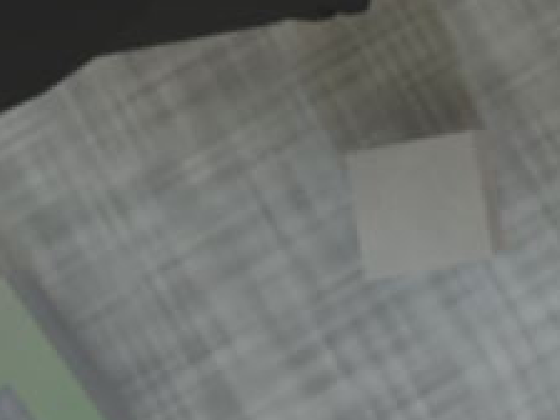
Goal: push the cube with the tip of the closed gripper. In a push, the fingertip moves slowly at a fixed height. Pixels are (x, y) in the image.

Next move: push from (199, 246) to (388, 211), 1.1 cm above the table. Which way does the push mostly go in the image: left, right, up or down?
right

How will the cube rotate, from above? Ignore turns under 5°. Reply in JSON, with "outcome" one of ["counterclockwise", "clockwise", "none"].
{"outcome": "none"}
